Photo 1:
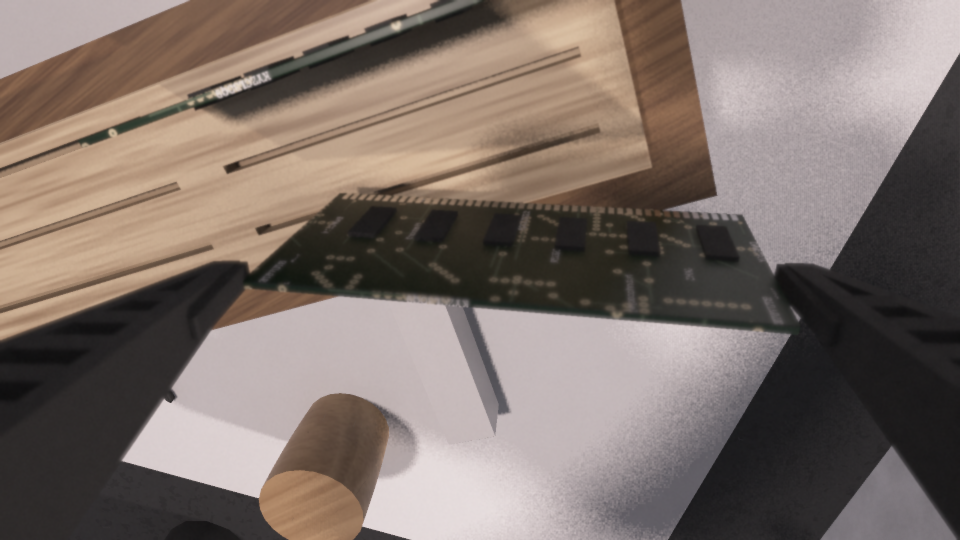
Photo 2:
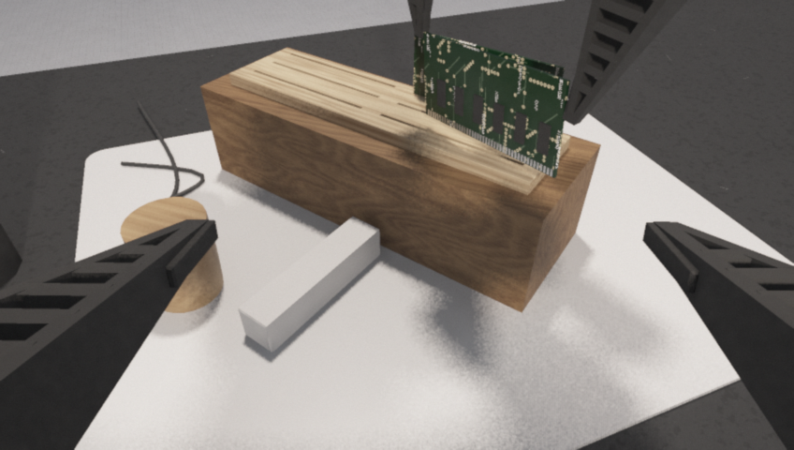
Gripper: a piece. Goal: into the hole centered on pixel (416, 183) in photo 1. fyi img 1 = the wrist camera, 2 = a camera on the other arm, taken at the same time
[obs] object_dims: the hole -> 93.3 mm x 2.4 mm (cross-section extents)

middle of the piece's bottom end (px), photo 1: [530, 206]
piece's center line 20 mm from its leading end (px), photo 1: [519, 241]
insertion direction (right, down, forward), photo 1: [0.10, -0.44, 0.89]
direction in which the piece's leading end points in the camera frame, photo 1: [0.18, -0.45, 0.87]
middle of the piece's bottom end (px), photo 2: [484, 142]
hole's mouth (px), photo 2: [447, 137]
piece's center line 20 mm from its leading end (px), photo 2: [485, 106]
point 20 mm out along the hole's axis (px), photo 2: [449, 105]
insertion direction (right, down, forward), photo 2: [-0.01, 0.76, 0.65]
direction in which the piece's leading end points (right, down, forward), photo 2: [0.06, 0.80, 0.60]
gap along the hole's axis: 11.4 mm
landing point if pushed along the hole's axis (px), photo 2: [481, 161]
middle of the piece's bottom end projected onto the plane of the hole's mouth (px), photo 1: [531, 190]
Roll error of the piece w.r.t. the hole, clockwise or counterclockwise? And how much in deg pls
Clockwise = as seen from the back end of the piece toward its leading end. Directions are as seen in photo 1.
18 degrees clockwise
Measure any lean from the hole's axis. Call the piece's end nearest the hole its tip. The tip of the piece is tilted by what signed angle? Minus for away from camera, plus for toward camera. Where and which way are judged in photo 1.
+2°
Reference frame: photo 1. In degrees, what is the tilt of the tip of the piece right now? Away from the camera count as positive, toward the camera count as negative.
-2°
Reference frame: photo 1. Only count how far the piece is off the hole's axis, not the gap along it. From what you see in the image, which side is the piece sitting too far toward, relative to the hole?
The right
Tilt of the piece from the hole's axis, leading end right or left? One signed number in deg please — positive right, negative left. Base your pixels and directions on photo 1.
4
